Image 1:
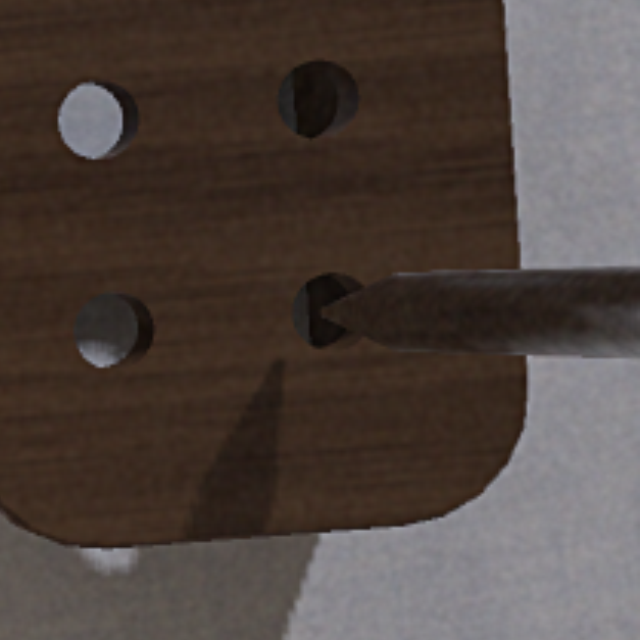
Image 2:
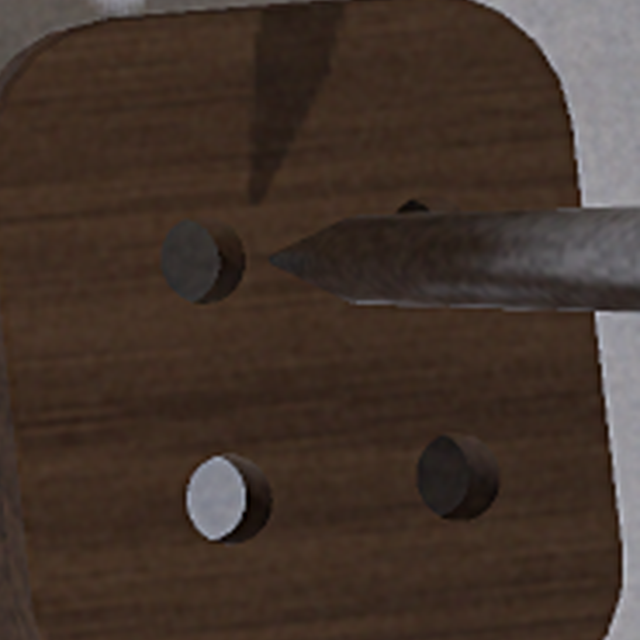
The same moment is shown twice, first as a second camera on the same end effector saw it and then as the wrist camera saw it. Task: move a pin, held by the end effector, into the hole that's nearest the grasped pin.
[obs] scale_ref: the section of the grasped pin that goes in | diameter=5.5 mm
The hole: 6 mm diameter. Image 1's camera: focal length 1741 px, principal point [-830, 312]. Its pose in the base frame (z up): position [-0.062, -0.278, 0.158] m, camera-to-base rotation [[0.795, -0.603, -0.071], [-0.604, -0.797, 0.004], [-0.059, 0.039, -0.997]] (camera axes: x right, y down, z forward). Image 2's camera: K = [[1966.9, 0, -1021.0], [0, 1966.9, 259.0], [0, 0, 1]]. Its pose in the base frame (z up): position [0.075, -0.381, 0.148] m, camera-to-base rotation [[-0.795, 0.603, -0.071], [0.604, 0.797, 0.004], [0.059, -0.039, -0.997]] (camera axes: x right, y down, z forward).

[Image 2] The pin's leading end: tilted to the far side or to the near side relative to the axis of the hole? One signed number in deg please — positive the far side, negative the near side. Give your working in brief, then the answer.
Leading end at [274, 259]
20 mm back along its center line: [510, 259]
If it were straight, that would be at [530, 245]
The difference has a component of 20.7 px to the near side
At about 17.0 px/mm, that's 20.7 / 17.0 = 1.2 mm
Its rear end leans asin(1.2 / 20) = 3° that way, so its leading end points to the far side
Final answer: 3

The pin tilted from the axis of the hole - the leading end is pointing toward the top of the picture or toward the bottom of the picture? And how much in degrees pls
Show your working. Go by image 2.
Leading end at [274, 259]
20 mm back along its center line: [510, 259]
If it were straight, that would be at [530, 245]
The difference has a component of 12.9 px toward the bottom of the picture
At about 17.91 px/mm, that's 12.9 / 17.91 = 0.7 mm
Its rear end leans asin(0.7 / 20) = 2° that way, so its leading end points toward the top of the picture
Final answer: 2° up

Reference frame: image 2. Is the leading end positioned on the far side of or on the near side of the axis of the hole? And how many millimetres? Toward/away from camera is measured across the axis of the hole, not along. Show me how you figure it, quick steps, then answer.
Image 2: leading end at [274, 259], hole at [203, 259]
Image 1: leading end at [325, 312], hole at [332, 312]
Let g be the gap along the axis, d the offset away from image 2's camera, and s the offset downward in image 2
s ≈ 0.3 mm
In image 2 it looks 4.0 mm out along the axis: 0.58 g + 0.82 d = 4.0
In image 1 it looks -0.4 mm out along the axis: 0.51 g - 0.86 d - 0.1 s = -0.4
Solving: g = 3.4 mm, d = 2.5 mm
Final answer: 2.5 mm to the far side

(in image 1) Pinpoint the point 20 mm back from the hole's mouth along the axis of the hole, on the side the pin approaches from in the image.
[519, 324]

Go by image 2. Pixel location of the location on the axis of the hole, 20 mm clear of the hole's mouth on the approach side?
[439, 246]

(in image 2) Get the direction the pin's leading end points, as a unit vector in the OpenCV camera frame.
[0.00, 0.00, 1.00]

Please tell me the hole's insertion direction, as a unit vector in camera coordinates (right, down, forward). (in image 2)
[-0.06, 0.04, 1.00]

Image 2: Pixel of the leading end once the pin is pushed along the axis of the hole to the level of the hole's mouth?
[238, 261]

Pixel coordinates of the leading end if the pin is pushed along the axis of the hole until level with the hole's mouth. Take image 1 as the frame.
[298, 310]

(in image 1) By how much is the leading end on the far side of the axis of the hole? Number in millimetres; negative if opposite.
-2.5

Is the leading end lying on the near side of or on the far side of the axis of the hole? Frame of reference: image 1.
Near side
